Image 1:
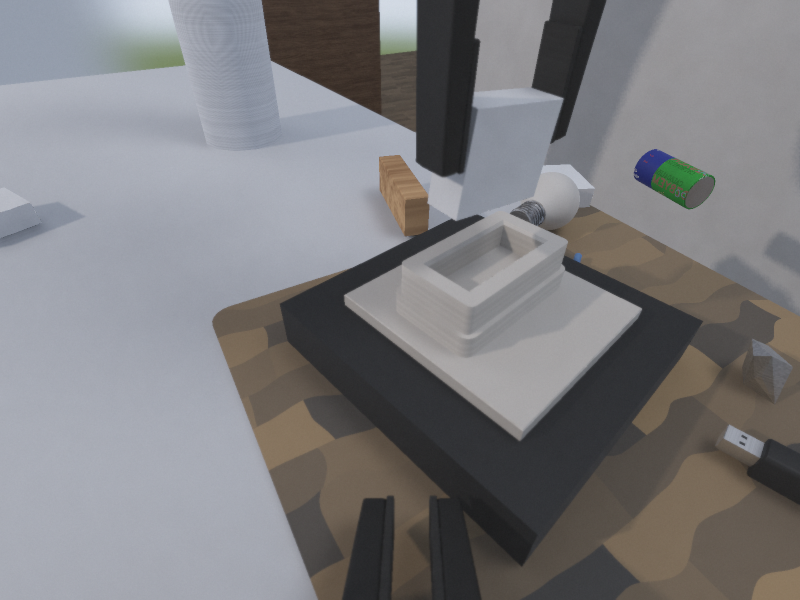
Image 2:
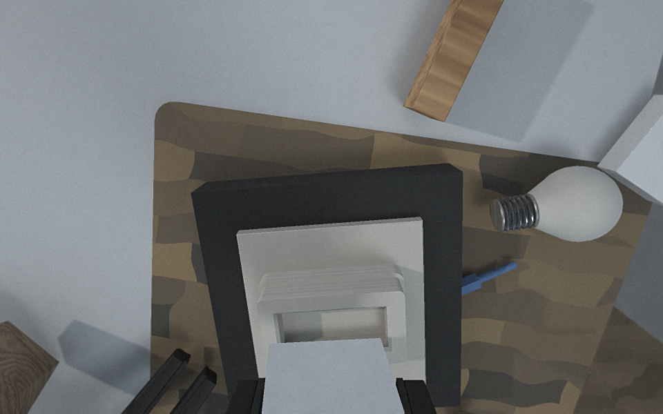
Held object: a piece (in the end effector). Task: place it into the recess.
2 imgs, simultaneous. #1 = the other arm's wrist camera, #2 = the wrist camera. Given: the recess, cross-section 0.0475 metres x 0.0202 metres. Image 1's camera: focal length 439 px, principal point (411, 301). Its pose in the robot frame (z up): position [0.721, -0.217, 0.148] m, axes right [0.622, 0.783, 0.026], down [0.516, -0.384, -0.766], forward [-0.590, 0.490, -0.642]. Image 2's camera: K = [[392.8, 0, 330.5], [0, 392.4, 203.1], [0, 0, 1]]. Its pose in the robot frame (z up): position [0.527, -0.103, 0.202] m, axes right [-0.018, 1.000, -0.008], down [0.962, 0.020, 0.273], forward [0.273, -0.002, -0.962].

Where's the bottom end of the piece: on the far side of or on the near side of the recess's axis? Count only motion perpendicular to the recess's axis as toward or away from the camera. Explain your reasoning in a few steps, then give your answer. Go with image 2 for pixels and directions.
Image 2: leading end at (325, 356), recess at (333, 332)
Image 1: leading end at (482, 200), recess at (488, 251)
Let g be the gap along the axis, d the offset away from image 2's camera, and s the offset to the right in image 2
s ≈ -3.0 mm
In image 2 it looks 8.7 mm out along the axis: 0.56 g + 0.83 d + 0.01 s = 8.7
In image 1 it looks 18.2 mm out along the axis: 0.84 g - 0.34 d + 0.42 s = 18.2
Solving: g = 21.5 mm, d = -4.0 mm
Answer: near side
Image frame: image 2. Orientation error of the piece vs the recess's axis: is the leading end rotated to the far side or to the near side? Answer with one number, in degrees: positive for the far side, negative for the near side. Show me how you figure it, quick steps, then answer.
If it were straight, the piece would be seen about 37° from end-on
It's seen about 39° from end-on
Its tail end leans 39 - 37 = 2° to the far side, so its leading end points to the near side
Answer: -2
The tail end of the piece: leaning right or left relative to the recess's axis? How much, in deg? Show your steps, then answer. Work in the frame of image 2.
Leading end at (325, 356)
20 mm back along its center line: (329, 397)
If it were straight, that would be at (324, 395)
The difference has a component of 5.4 px right
At about 3.02 px/mm, that's 5.4 / 3.02 = 1.8 mm
Its tail end leans asin(1.8 / 20) = 5° that way, so its leading end points left
Answer: right, 5°
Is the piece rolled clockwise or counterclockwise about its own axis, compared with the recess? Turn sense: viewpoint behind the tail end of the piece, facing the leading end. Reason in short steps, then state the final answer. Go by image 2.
Across its leading end, its midline runs from (270, 359) to (379, 353)
Matched to the recess, that would run from (270, 363) to (379, 349)
So it's rolled about 5° clockwise
Answer: clockwise
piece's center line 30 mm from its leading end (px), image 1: (502, 114)
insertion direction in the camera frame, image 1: [-0.03, 0.77, 0.64]
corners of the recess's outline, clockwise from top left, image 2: (276, 315), (386, 308), (388, 348), (281, 355)
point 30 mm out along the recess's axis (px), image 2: (333, 381)
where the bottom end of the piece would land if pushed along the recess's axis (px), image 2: (326, 324)
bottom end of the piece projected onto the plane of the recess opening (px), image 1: (475, 249)
